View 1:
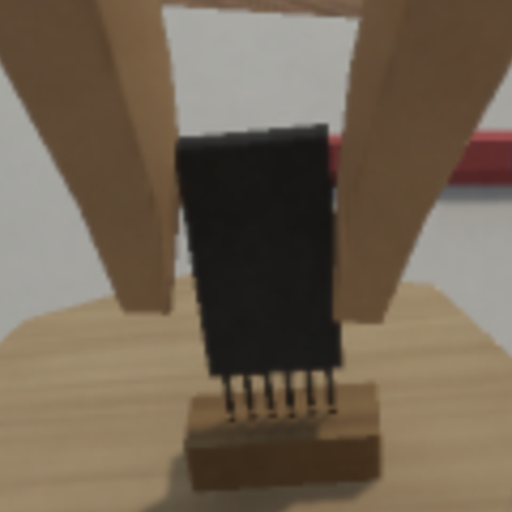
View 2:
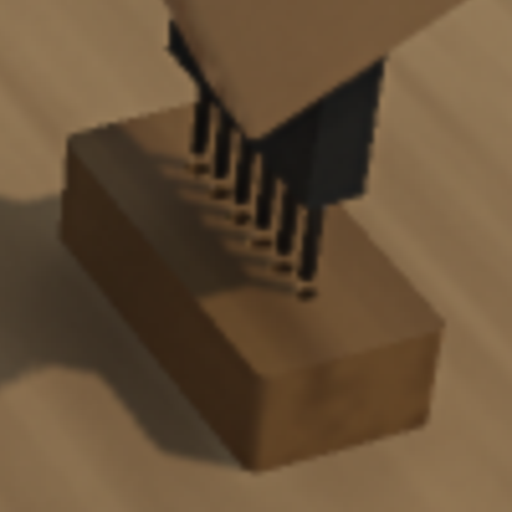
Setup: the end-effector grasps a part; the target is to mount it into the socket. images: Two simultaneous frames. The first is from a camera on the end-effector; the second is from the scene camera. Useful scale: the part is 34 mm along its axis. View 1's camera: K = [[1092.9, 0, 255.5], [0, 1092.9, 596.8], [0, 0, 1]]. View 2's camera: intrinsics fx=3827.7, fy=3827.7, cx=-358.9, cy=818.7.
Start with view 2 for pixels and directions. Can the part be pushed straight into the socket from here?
Yes. It's lined up and straight, so slide it straight in.
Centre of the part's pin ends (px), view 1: (280, 407)
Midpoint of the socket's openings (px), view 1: (282, 414)
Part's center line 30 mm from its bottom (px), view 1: (254, 172)
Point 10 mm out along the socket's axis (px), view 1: (273, 345)
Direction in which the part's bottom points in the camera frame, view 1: [0.11, 0.72, 0.69]
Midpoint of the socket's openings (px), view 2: (250, 228)
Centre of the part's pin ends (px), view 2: (251, 212)
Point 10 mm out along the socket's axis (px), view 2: (268, 80)
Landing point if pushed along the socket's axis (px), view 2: (249, 228)
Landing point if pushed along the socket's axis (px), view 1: (281, 414)
